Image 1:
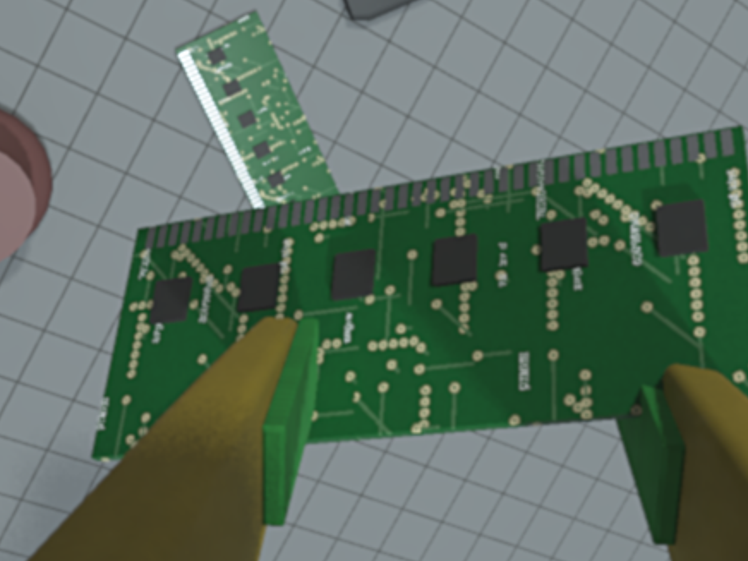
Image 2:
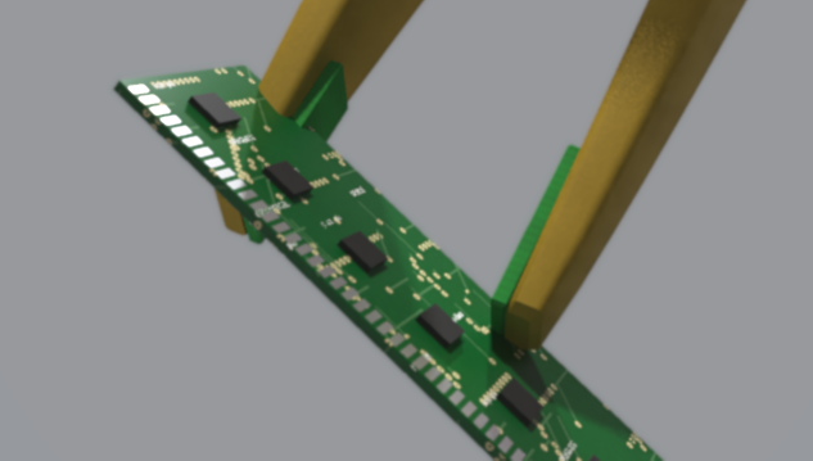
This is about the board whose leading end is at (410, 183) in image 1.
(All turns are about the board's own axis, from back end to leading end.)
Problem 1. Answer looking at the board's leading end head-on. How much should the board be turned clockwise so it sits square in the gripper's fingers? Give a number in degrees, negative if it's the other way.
-23
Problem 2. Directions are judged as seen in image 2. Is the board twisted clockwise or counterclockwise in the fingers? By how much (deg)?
clockwise, 23°
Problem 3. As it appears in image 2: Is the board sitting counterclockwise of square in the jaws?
no
